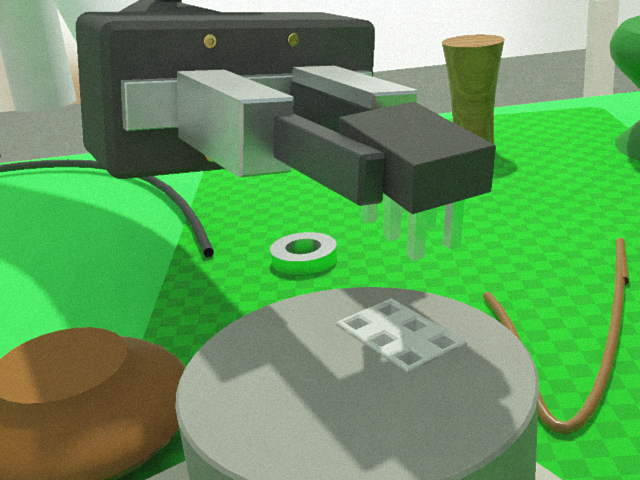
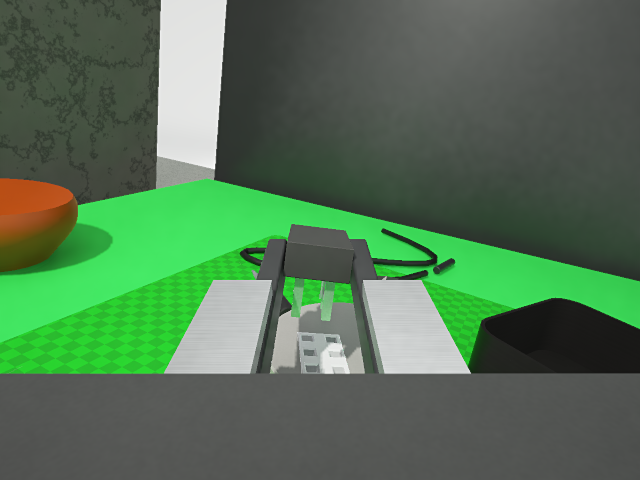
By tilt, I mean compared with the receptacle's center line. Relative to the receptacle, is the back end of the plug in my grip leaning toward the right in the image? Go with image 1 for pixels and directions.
Yes
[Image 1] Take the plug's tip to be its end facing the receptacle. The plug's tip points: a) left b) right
a
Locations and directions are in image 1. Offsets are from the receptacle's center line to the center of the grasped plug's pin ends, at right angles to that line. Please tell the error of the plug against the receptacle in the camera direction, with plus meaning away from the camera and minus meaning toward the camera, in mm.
+10.7 mm
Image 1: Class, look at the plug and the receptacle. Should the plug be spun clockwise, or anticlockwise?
anticlockwise
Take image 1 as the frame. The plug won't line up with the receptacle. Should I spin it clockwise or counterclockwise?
Spin it 6° counterclockwise.
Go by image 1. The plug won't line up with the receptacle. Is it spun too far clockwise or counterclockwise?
It's spun 6° too far clockwise.
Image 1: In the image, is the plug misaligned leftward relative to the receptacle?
No
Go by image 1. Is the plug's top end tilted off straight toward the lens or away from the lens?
Toward the lens, 5 degrees.
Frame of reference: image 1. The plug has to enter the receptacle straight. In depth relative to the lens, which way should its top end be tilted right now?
Away from the lens
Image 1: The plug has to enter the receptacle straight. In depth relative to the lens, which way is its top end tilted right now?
Toward the lens
